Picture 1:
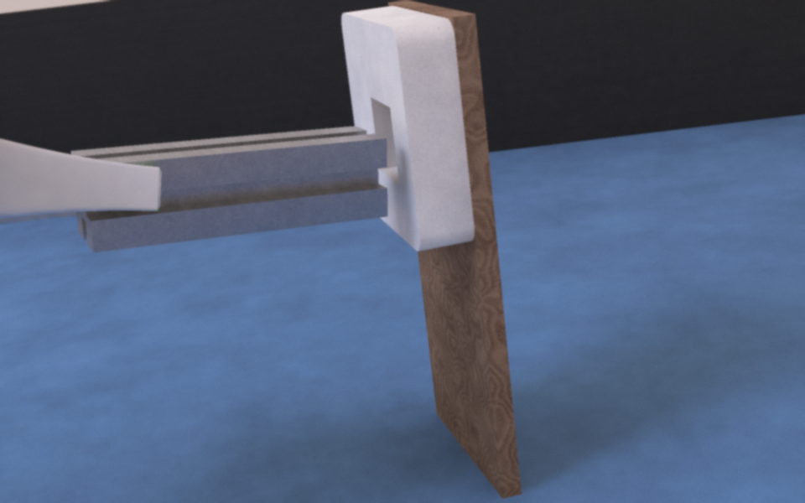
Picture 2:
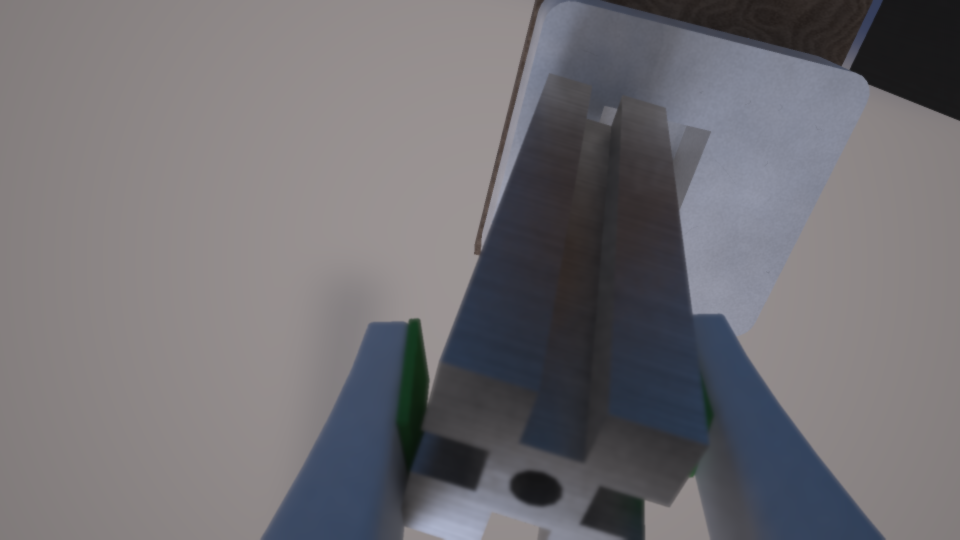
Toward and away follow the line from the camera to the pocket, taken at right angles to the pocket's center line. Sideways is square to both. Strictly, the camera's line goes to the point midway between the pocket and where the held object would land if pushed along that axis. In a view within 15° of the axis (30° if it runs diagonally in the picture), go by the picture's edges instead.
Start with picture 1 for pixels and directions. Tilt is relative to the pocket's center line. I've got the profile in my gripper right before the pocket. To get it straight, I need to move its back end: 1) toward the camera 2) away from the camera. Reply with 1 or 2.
2

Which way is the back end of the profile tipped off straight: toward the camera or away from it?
The back end is tipped toward the camera.

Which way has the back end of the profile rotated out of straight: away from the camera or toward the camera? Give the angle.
Toward the camera, 10°

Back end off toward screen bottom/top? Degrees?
Toward screen top, 4°

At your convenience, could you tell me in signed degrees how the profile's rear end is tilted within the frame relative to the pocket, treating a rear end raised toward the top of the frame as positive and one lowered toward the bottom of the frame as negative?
+4°

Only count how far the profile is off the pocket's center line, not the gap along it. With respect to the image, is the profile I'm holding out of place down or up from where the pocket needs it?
down

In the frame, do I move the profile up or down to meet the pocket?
up

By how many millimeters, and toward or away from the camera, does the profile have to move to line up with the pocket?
16.8 mm away from the camera.

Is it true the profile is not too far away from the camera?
Yes

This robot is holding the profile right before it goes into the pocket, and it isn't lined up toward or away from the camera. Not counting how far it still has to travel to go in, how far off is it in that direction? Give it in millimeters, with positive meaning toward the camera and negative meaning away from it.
+16.8 mm

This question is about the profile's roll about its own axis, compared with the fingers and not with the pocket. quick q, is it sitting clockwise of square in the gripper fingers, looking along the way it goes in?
yes

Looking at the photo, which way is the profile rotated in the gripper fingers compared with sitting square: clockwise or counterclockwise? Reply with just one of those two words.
clockwise
